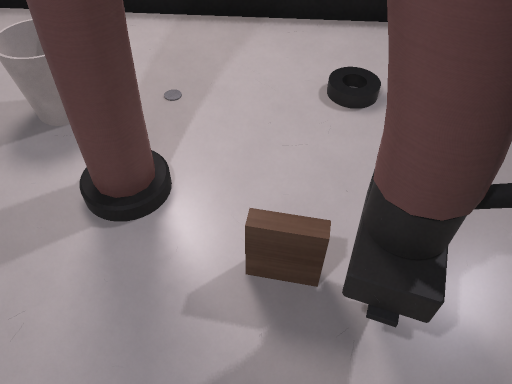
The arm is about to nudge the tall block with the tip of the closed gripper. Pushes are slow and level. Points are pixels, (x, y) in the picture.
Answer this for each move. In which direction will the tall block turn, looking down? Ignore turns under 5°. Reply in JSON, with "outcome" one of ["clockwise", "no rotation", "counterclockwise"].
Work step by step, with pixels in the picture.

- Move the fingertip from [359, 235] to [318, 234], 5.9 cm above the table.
Center of mass: [285, 249]
The line of the push goes through the center of mass.
That leaves almost no lever to turn it.
Answer: {"outcome": "no rotation"}
